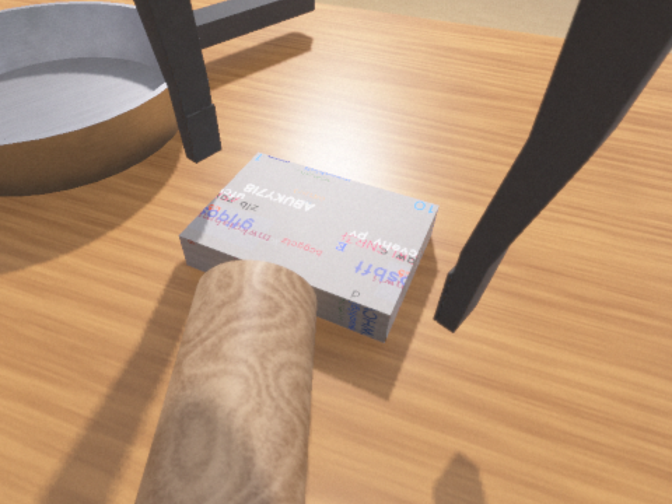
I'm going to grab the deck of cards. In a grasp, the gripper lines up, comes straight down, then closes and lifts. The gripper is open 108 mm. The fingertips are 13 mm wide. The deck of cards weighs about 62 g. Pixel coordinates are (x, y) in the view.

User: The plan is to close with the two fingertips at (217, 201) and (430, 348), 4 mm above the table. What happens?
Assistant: It's held firmly, and lifts cleanly.
